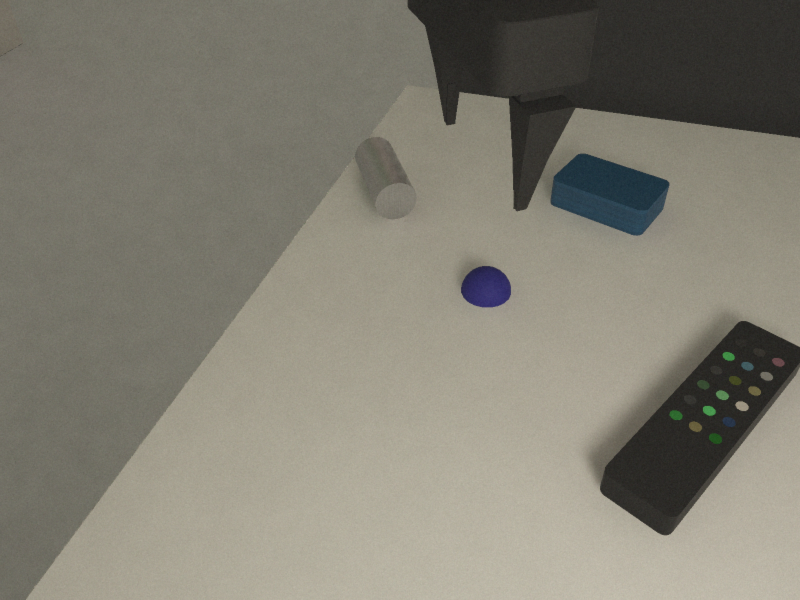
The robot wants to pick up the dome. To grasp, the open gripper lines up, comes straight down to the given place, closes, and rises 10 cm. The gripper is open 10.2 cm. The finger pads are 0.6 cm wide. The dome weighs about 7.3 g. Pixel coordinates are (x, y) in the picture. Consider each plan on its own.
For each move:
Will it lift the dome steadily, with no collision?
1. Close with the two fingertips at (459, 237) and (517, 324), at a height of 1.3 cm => No
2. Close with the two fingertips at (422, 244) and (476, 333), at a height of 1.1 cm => No
